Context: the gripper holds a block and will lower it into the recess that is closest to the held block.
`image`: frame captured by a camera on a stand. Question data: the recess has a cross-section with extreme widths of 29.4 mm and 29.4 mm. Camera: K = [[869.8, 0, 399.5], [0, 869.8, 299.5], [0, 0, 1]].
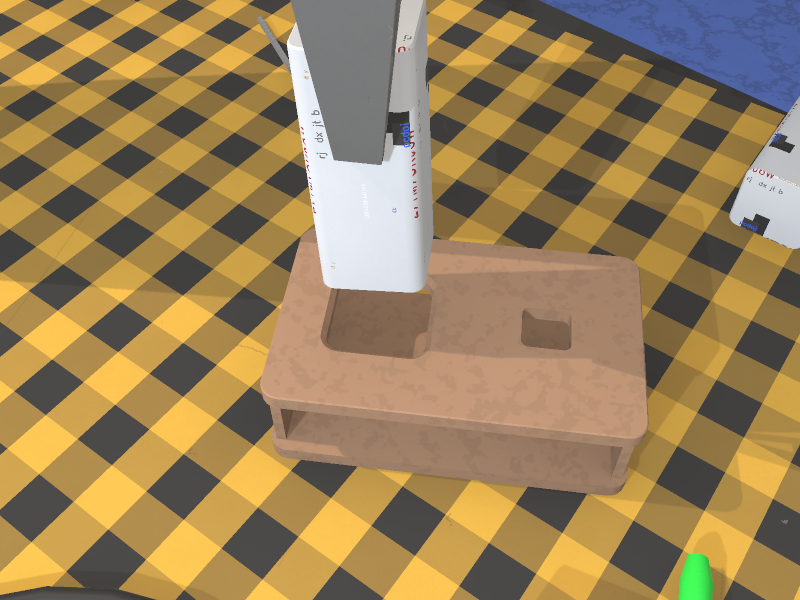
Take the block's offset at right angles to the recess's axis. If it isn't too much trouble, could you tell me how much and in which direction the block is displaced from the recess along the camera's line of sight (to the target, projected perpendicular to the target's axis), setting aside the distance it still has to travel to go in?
1.0 mm away from the camera

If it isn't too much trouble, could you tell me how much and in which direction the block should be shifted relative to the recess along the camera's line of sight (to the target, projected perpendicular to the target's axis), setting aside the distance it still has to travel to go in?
1.0 mm toward the camera

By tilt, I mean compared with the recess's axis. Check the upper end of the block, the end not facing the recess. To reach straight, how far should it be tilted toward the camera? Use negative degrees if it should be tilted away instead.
6.0°

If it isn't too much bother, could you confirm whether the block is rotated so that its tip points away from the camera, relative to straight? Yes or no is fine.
No

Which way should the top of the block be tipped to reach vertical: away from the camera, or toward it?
toward

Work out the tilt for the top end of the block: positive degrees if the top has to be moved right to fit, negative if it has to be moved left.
+2.8°

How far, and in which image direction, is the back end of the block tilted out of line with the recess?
2.8° to the left

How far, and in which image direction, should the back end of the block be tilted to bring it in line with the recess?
2.8° to the right
